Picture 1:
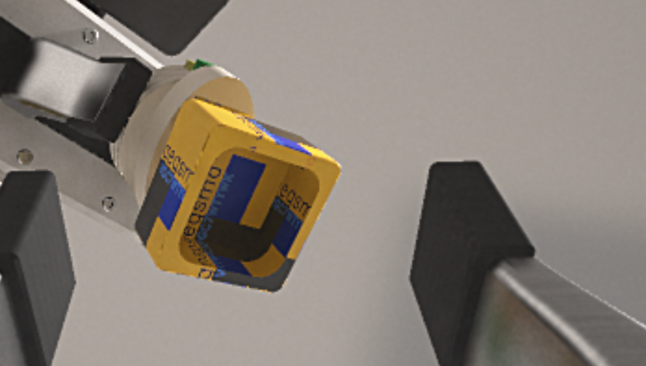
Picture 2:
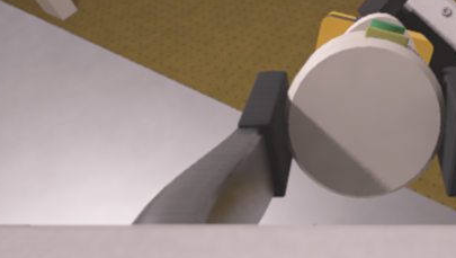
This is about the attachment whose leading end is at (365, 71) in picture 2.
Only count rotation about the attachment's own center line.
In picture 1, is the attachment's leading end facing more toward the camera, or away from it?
toward
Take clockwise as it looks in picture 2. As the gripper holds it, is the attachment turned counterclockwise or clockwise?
clockwise
